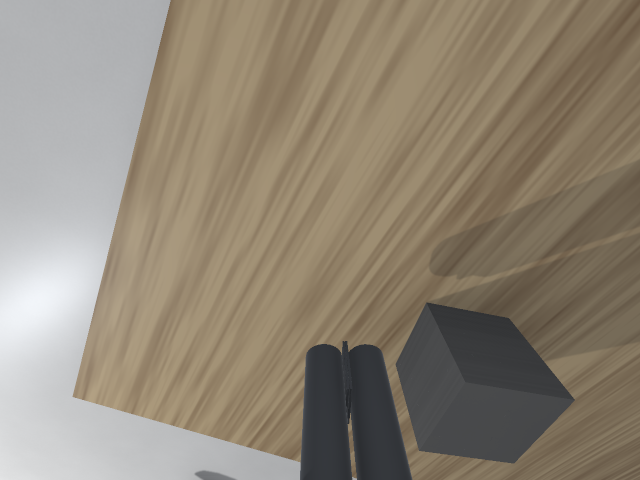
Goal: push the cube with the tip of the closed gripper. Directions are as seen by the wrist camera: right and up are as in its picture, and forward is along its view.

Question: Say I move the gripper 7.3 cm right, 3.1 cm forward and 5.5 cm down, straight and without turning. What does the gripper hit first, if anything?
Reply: The cube

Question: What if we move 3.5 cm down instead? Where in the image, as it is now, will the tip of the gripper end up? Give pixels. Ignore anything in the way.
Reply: (343, 453)

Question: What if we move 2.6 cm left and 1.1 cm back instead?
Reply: (269, 371)

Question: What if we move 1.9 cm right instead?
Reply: (395, 358)

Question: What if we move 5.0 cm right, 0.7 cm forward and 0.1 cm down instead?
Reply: (470, 353)
